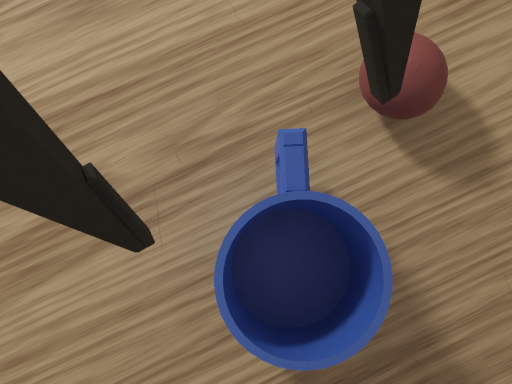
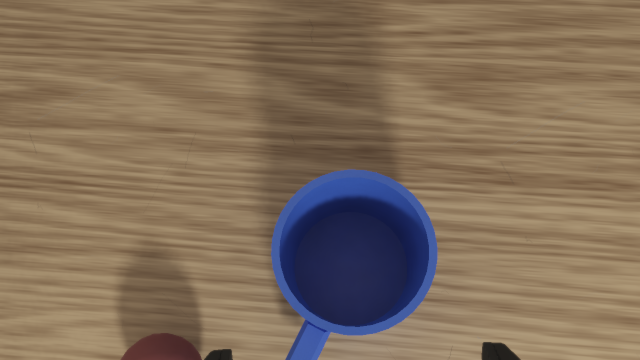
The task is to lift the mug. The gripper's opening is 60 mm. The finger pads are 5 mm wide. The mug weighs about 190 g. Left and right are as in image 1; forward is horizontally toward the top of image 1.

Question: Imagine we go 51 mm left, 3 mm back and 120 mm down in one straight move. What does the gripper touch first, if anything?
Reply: Nothing
